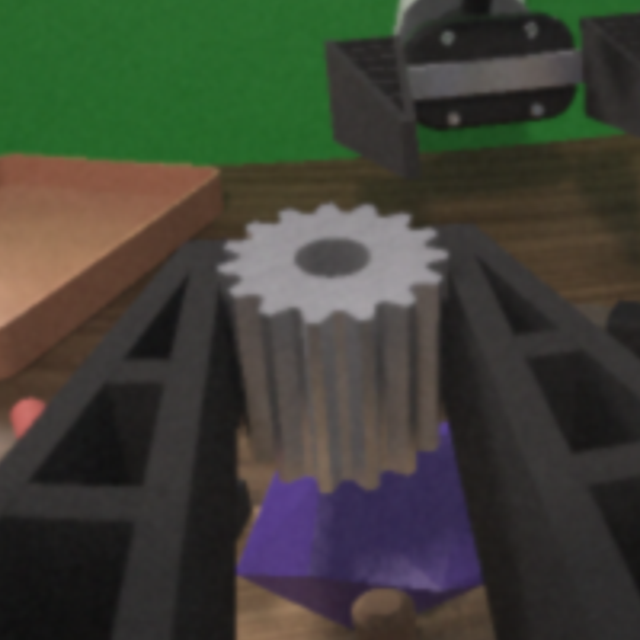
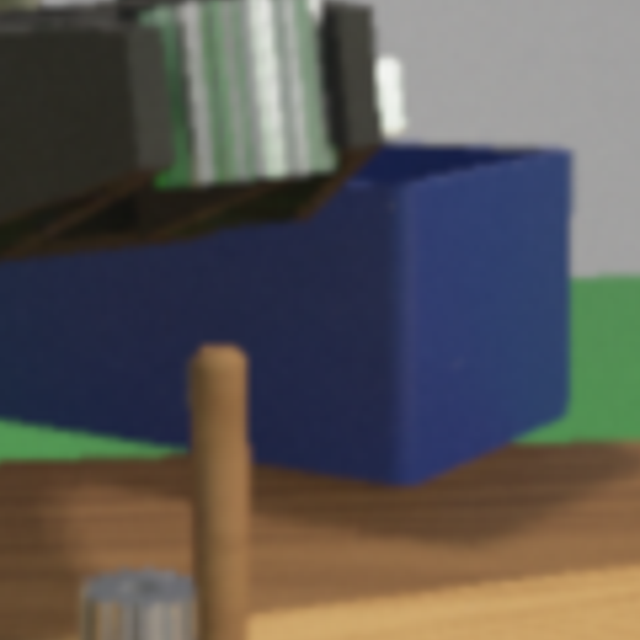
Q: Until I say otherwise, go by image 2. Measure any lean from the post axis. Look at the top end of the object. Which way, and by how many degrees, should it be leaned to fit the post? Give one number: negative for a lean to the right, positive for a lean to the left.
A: -5°
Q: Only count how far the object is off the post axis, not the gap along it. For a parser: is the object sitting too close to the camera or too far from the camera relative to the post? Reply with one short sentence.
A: It is too close to the camera.
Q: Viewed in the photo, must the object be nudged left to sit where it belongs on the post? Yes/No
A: Yes
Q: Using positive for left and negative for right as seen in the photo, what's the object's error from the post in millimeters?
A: -3.6 mm
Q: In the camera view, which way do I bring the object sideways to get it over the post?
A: To the left
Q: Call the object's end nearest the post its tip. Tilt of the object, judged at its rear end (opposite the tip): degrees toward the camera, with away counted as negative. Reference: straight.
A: -6°
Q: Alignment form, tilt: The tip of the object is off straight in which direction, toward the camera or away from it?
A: The tip is off straight by 6° toward the camera.
